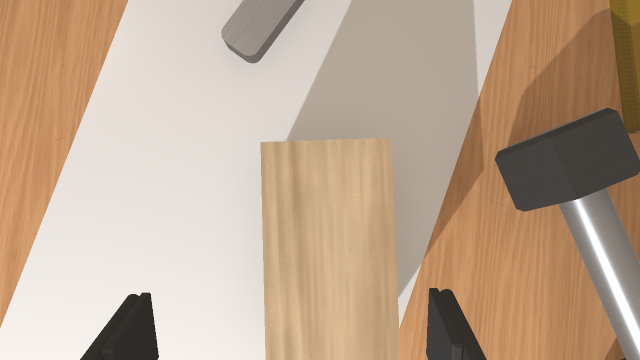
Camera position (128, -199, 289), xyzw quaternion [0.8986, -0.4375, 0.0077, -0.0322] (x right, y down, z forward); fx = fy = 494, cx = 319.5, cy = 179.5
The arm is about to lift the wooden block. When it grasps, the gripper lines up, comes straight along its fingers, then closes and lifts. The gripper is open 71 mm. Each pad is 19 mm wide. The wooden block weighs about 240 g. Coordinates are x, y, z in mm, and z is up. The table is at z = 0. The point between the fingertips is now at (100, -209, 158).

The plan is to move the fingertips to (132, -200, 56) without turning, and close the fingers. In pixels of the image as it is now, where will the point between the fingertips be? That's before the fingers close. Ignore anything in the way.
(333, 207)

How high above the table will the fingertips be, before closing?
56 mm

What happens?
It's held firmly, and lifts cleanly.
